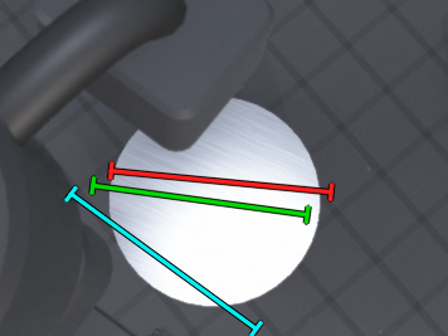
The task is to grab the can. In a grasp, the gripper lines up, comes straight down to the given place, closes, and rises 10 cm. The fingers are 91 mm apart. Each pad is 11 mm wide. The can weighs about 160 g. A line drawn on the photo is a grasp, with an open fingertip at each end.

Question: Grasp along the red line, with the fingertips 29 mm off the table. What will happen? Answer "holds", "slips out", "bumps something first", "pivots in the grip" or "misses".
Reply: holds
